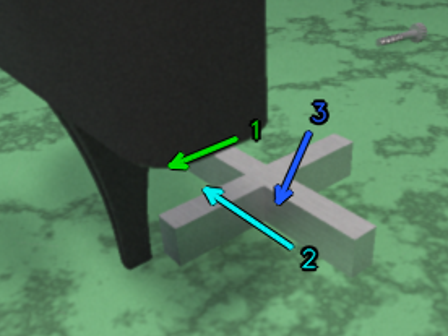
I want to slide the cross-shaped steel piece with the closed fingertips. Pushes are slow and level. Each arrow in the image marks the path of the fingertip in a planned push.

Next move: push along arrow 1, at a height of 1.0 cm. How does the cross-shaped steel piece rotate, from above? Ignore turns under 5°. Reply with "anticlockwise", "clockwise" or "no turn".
anticlockwise
